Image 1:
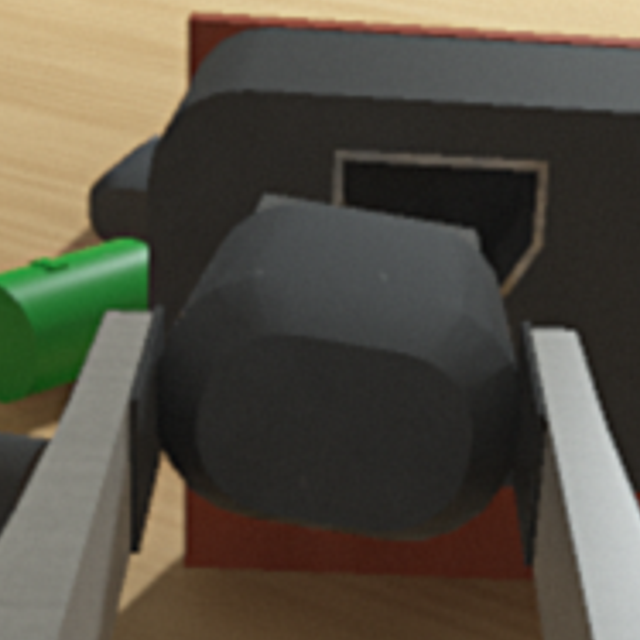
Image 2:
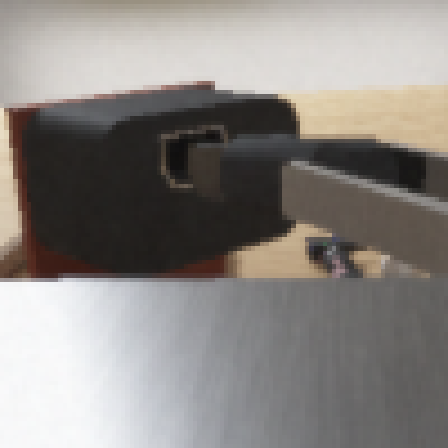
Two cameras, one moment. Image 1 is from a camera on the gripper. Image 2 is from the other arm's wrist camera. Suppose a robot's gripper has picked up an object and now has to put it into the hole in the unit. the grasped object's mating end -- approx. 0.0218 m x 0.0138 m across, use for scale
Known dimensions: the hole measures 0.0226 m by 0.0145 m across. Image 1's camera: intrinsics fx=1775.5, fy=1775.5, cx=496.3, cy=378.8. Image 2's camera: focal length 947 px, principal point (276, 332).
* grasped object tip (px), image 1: (360, 276)
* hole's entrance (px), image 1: (438, 225)
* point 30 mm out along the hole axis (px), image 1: (444, 305)
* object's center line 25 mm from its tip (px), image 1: (351, 332)
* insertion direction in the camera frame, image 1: [-0.05, -0.35, 0.94]
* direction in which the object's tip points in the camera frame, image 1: [-0.04, -0.26, 0.97]
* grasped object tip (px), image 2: (220, 170)
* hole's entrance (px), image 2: (194, 157)
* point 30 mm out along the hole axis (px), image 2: (261, 169)
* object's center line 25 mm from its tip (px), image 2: (280, 173)
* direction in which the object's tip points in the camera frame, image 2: [-0.66, -0.16, 0.74]
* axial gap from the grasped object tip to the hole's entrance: 22.7 mm
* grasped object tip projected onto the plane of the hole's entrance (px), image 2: (171, 161)
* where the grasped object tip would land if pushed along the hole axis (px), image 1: (364, 219)

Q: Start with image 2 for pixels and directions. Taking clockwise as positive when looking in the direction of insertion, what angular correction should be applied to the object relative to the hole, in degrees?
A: -6.8°

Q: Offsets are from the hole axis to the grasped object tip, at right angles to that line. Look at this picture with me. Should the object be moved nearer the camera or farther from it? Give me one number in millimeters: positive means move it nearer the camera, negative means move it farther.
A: -8.3 mm

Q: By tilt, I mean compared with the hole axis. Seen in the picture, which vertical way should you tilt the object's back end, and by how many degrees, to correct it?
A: Down, 4.8°

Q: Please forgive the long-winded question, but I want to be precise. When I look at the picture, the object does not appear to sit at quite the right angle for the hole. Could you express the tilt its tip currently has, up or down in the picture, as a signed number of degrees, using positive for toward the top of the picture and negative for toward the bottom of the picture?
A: -4.8°

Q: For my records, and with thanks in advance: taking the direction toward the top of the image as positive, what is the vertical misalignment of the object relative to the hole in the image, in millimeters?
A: -2.3 mm

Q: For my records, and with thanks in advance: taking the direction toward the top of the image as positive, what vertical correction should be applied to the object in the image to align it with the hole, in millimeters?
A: +2.3 mm

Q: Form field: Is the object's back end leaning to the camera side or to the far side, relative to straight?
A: The back end leans 2.5° to the camera side.

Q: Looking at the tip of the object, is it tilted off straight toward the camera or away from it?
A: Away

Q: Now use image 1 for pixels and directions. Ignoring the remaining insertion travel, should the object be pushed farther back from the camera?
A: Yes.

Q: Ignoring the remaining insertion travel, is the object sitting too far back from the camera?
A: No.

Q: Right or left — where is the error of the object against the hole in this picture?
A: Left

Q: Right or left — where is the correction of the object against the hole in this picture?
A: Right
